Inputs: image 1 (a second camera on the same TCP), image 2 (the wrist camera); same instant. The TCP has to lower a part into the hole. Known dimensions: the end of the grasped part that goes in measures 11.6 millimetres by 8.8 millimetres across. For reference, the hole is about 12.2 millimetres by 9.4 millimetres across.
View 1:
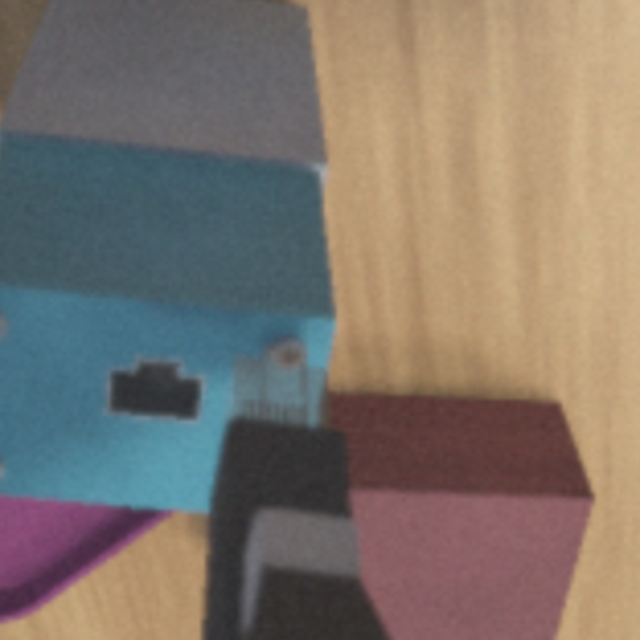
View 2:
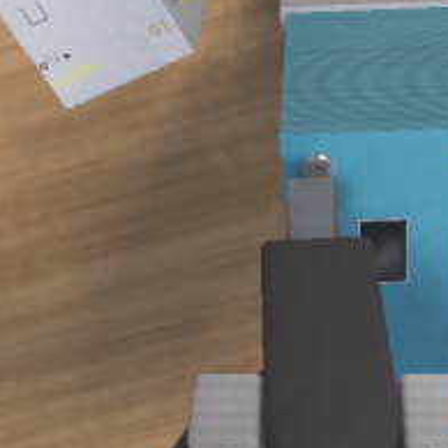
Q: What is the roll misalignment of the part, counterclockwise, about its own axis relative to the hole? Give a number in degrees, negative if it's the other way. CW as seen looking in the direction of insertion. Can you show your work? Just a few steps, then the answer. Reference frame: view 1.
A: Across its tip, its midline runs from (231, 374) to (322, 387)
Matched to the hole, that would run from (231, 376) to (322, 385)
So it's rolled about 2° clockwise
Answer: -2
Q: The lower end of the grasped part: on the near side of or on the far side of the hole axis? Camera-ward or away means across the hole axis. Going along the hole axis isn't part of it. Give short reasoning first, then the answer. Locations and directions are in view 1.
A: View 1: tip at (277, 381), hole at (155, 395)
View 2: tip at (311, 209), hole at (383, 251)
Let g be the gap along the axis, d the offset away from view 1's camera, and s the offset to the right in view 1
s ≈ 15.8 mm
In view 1 it looks -3.2 mm out along the axis: 0.62 g + 0.79 d - 0.06 s = -3.2
In view 2 it looks -10.0 mm across the axis (right is positive): 1.0 d - 0.03 s = -10.0
Solving: g = 8.5 mm, d = -9.5 mm
Answer: Near side
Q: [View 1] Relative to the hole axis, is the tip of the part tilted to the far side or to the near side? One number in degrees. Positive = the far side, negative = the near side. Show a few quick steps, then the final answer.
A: Tip at (277, 381)
20 mm back along its center line: (277, 497)
If it were straight, that would be at (281, 489)
The difference has a component of 7.9 px to the far side
At about 6.75 px/mm, that's 7.9 / 6.75 = 1.2 mm
Its back end leans asin(1.2 / 20) = 3° that way, so its tip points to the near side
Answer: -3
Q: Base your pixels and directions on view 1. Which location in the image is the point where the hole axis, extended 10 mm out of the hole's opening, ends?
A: (149, 443)
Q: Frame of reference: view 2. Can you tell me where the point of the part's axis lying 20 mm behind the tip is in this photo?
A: (319, 302)
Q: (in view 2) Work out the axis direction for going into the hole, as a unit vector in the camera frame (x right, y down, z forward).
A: [-0.01, -0.48, 0.88]
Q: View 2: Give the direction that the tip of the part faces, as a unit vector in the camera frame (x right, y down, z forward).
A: [-0.07, -0.49, 0.87]
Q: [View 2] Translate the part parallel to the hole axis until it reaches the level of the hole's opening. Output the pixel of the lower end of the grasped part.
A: (311, 176)
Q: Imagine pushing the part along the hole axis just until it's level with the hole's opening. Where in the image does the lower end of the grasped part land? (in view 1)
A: (275, 341)
